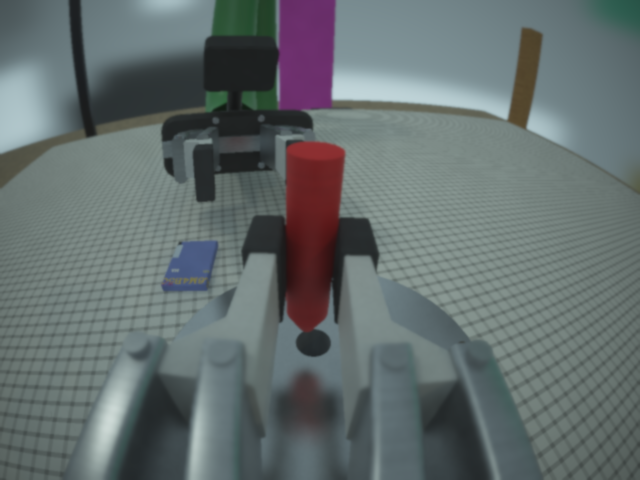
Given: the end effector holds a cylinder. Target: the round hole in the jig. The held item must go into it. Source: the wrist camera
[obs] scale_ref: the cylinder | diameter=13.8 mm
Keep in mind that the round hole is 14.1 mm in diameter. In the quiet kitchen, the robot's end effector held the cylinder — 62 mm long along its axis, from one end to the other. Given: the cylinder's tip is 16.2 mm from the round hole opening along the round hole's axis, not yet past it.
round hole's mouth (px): [313, 342]
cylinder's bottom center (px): [306, 325]
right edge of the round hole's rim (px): [331, 342]
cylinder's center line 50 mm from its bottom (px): [313, 195]
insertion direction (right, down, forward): [-0.02, 0.82, 0.58]
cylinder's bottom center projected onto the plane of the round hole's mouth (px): [305, 352]
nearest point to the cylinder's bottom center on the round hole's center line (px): [314, 315]
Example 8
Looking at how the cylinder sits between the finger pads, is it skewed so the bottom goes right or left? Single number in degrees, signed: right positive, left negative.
-1
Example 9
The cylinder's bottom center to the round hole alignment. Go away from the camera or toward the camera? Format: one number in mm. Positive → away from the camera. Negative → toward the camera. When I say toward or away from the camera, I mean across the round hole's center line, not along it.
5.0
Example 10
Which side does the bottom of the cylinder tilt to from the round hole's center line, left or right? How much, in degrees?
left, 1°
